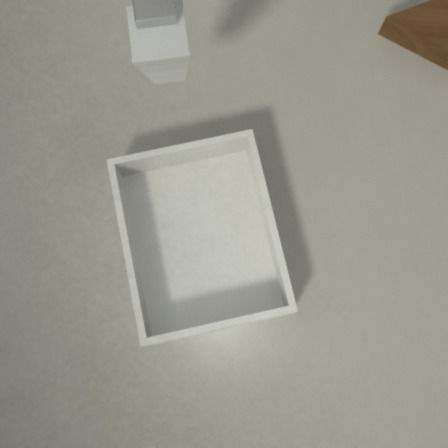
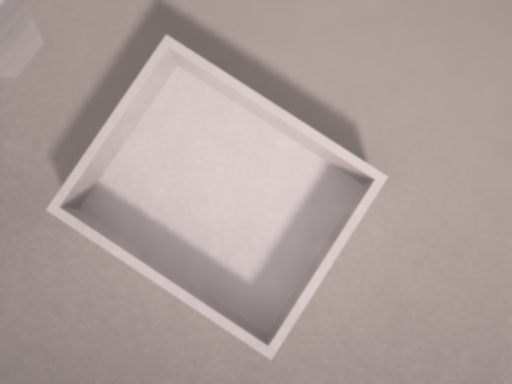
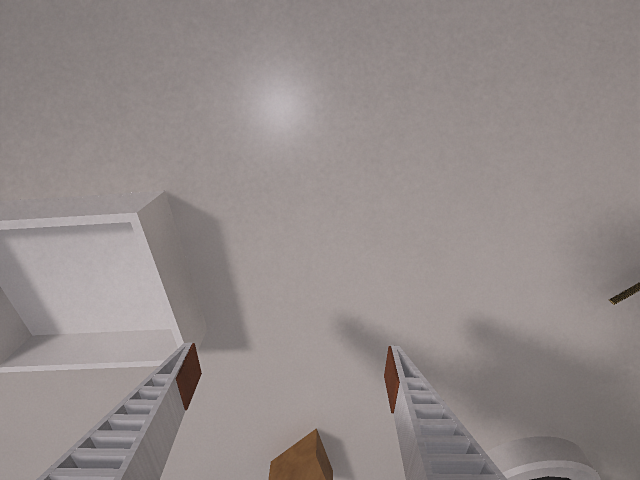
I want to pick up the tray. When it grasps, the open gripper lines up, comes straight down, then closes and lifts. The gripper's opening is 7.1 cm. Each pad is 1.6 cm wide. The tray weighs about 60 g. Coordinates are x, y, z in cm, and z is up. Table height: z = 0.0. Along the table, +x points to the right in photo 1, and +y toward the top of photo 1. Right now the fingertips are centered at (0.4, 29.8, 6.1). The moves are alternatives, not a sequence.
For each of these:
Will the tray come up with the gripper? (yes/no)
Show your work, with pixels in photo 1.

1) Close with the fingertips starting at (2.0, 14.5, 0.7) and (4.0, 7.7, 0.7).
Open fingertips: (192, 301) and (226, 422)
Their height above the table: 0.7 cm
Way in: clear.
The fingers overlap it by 2.0 cm from their tips.
Width at the pads: 0.3 cm
Once gripped, the pads press on it head-on.
Weight: about 60 g
Center of mass: (200, 238), 5.5 cm horizontally from the middle of where it's gripped
The pads can hold that.
Answer: yes

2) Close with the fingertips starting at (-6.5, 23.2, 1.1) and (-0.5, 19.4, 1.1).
Open fingertips: (59, 159) and (152, 220)
Their height above the table: 1.1 cm
Way in: clear.
The fingers overlap it by 1.6 cm from their tips.
Width at the pads: 2.2 cm
Once gripped, the pads press on it head-on.
Weight: about 60 g
Center of mass: (200, 238), 5.4 cm horizontally from the middle of where it's gripped
The pads can hold that.
Answer: yes

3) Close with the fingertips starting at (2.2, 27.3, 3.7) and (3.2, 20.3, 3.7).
Open fingertips: (196, 80) and (212, 194)
Their height above the table: 3.7 cm
Way in: clear.
Between the pads: nothing. They close 1.0 cm short of it.
Answer: no

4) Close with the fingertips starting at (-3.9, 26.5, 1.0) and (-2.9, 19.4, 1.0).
Open fingertips: (103, 112) and (113, 219)
Their height above the table: 1.0 cm
Way in: a finger hits the tray at (121, 212).
Answer: no

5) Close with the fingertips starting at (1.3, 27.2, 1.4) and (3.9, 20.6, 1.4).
Open fingertips: (184, 98) and (224, 199)
Their height above the table: 1.4 cm
Way in: clear.
The fingers overlap it by 1.3 cm from their tips.
Width at the pads: 0.5 cm
Once gripped, the pads press on it head-on.
Weight: about 60 g
Center of mass: (200, 238), 5.5 cm horizontally from the middle of where it's gripped
The pads can hold that.
Answer: yes

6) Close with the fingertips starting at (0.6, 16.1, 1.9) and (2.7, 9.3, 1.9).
Open fingertips: (168, 271) and (202, 393)
Their height above the table: 1.9 cm
Way in: clear.
The fingers overlap it by 0.8 cm from their tips.
Width at the pads: 0.4 cm
Once gripped, the pads press on it head-on.
Weight: about 60 g
Center of mass: (200, 238), 5.7 cm horizontally from the middle of where it's gripped
The pads can hold that.
Answer: yes
